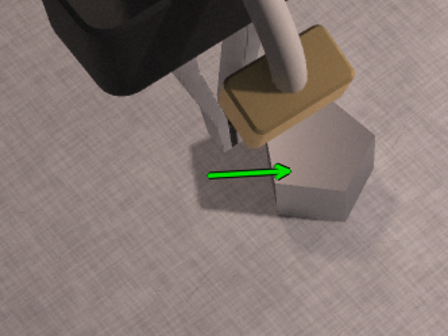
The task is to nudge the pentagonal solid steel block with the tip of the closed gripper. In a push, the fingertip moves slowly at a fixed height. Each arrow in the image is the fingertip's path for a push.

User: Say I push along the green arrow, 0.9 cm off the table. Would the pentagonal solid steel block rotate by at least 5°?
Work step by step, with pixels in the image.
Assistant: The push goes from [209, 175] to [287, 171].
In the image, it goes mostly right.
The center of mass is at [317, 161]. Projected to the push's height, it's at [317, 171].
The push's line passes through the center of mass.
Pushing right, through the center of mass, slides it with almost no turn.
Answer: No
